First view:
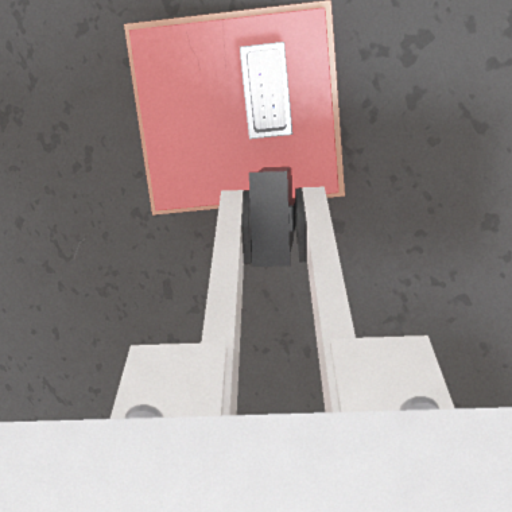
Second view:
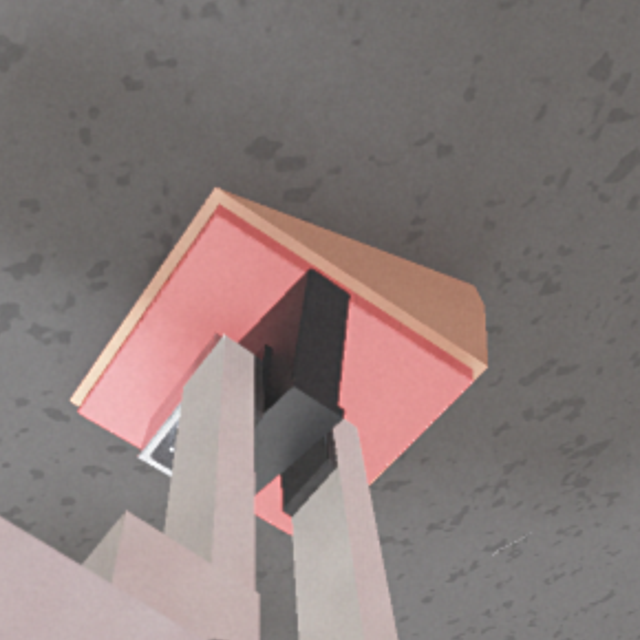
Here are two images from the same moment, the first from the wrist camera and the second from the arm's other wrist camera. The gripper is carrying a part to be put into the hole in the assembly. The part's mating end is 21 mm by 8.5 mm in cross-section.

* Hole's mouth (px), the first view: [266, 91]
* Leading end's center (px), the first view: [277, 204]
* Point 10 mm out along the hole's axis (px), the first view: [266, 93]
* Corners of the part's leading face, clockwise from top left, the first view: [261, 167], [291, 166], [293, 241], [263, 241]
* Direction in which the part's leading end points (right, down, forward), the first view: [0.10, -0.18, 0.98]
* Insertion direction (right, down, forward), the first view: [0.03, -0.26, 0.96]
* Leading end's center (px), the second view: [292, 320]
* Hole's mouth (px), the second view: [197, 433]
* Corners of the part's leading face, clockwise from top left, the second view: [310, 265], [352, 294], [275, 370], [234, 344]
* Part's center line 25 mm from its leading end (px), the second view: [275, 423]
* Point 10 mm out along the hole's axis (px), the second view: [188, 467]
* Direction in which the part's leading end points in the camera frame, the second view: [0.14, -0.71, 0.69]
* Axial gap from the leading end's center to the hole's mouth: 1.2 mm
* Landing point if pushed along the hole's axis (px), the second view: [292, 316]
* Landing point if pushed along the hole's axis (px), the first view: [277, 203]
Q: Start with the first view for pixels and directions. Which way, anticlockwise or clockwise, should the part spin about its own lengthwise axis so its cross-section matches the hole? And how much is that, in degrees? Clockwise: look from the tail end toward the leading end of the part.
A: Anticlockwise, 3°
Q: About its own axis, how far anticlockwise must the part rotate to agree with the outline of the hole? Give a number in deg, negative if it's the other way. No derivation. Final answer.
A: +3
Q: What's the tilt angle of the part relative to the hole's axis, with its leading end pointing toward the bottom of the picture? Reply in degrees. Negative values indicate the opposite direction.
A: +5
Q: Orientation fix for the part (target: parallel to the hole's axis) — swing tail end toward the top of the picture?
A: No
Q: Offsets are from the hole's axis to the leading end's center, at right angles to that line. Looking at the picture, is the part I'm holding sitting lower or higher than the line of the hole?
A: lower
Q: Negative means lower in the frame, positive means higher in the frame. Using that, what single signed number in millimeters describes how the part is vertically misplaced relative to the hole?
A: -30.7 mm
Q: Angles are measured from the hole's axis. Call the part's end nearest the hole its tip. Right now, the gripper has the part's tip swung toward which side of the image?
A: Right
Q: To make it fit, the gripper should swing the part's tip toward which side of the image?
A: Left
